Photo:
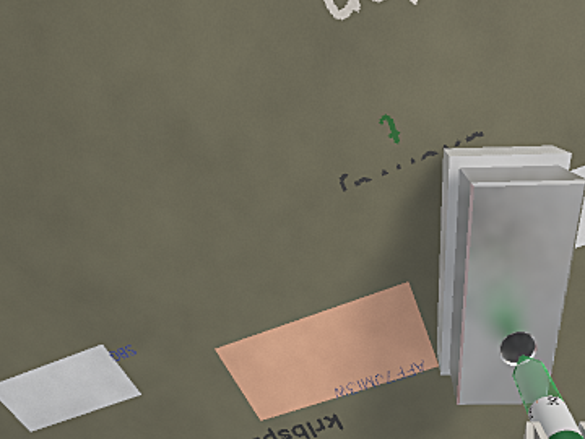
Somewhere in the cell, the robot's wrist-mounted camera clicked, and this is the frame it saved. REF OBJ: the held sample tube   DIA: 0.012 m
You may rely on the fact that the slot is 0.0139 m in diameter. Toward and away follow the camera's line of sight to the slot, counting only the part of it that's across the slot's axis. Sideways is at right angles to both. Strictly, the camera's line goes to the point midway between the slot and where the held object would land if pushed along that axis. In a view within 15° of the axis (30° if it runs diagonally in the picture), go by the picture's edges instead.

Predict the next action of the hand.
It's lined up and straight, so guide it straight in.
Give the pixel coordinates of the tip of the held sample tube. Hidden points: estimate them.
(522, 358)
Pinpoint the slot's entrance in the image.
(517, 348)
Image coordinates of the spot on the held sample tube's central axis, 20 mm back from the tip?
(535, 386)
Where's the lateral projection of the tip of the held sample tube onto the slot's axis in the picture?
(522, 358)
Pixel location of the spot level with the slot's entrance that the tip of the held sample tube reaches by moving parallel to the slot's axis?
(518, 348)
